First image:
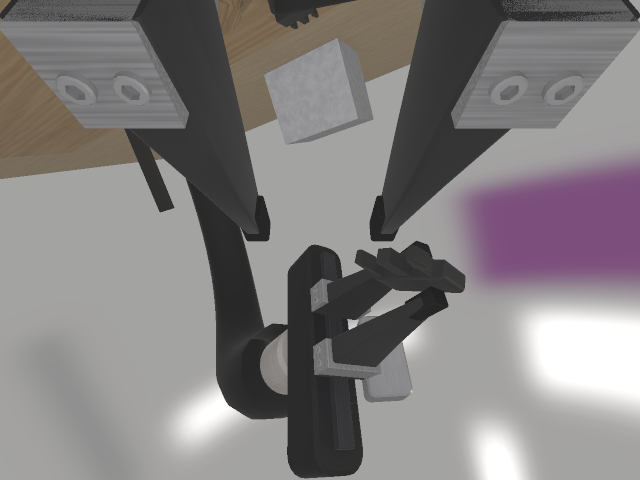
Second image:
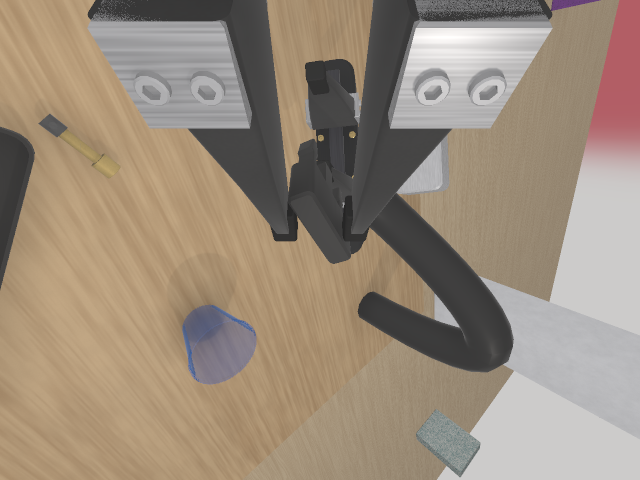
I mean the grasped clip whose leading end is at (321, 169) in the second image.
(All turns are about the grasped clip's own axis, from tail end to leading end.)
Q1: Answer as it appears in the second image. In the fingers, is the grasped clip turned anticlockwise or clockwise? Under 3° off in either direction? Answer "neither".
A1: Anticlockwise
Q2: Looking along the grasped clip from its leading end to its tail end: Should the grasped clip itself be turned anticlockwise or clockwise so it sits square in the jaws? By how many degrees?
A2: 24° anticlockwise
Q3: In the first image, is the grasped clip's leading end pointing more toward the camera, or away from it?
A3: Toward
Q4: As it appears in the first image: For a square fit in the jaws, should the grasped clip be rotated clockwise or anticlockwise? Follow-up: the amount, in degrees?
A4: 24° anticlockwise
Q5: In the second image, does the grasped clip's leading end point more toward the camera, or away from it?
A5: Away
